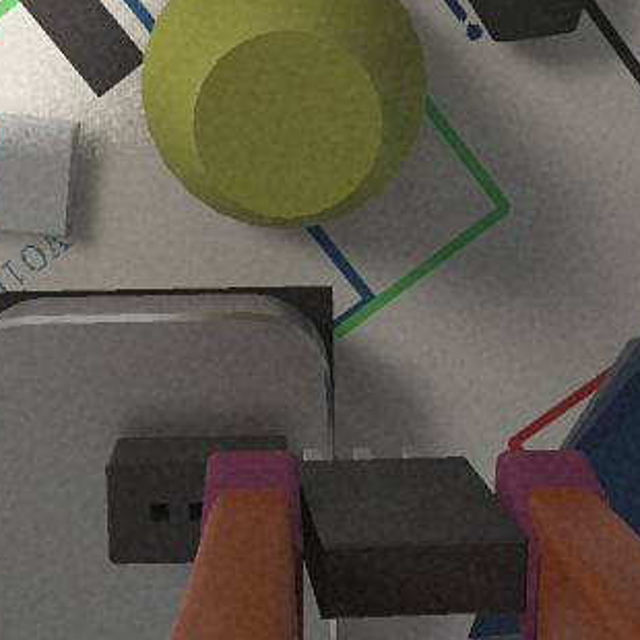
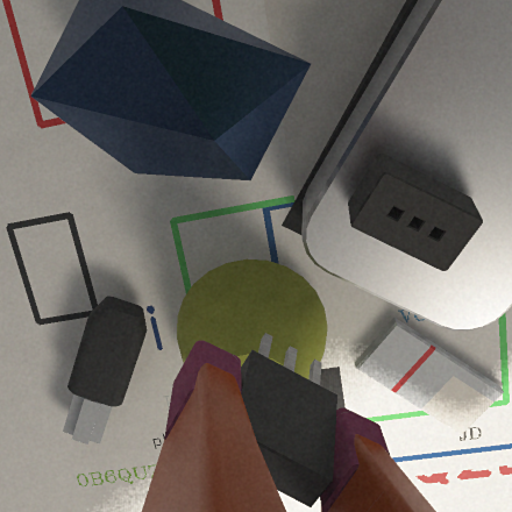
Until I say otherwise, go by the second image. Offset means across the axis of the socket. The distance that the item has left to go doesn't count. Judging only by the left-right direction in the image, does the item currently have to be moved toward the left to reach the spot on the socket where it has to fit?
No

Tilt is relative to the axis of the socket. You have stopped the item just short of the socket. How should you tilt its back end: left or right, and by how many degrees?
Right, 3°

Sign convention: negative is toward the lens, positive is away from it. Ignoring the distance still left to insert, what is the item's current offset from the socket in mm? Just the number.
3.1

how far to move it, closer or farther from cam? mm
closer, 3.1 mm

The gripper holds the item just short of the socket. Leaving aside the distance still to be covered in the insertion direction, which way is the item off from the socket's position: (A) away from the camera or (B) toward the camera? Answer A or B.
A

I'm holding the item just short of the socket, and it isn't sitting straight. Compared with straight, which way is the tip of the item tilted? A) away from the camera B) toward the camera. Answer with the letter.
A

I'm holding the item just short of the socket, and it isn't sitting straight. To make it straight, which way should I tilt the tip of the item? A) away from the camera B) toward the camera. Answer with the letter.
B

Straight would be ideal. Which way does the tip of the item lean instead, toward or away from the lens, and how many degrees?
Away from the lens, 3°
